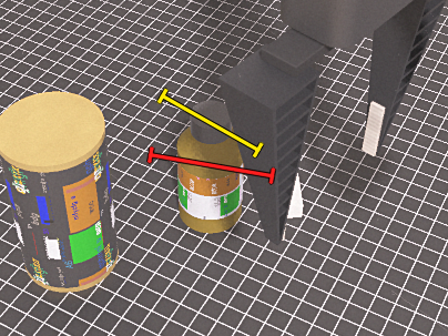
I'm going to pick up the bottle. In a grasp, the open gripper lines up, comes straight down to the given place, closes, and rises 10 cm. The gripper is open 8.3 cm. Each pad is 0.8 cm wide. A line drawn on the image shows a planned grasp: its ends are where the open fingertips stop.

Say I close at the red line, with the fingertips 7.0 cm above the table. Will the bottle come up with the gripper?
No.
